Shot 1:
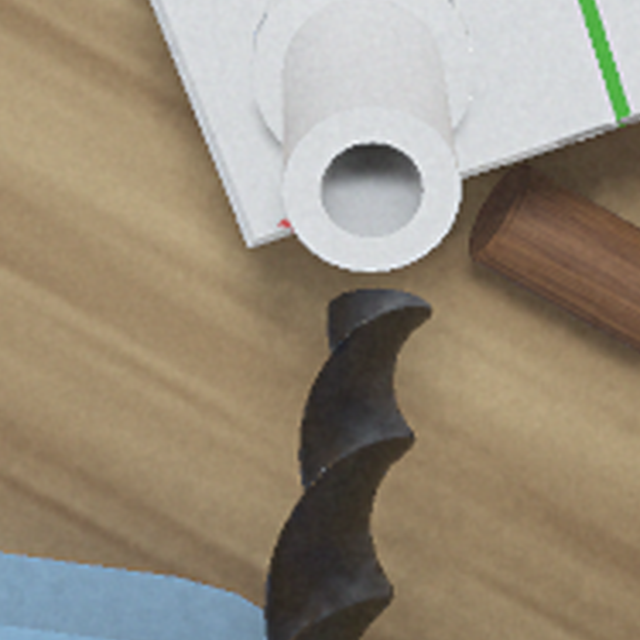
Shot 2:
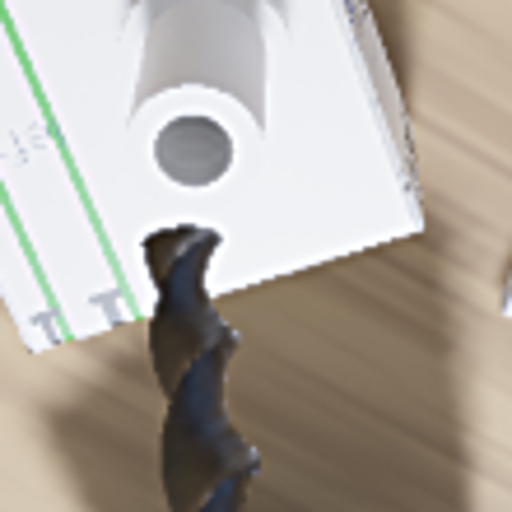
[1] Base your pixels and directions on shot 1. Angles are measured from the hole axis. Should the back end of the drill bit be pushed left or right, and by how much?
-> Right, 6.3°
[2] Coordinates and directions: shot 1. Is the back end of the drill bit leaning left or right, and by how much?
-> Left, 6.3°
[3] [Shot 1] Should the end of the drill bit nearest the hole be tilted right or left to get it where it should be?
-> left
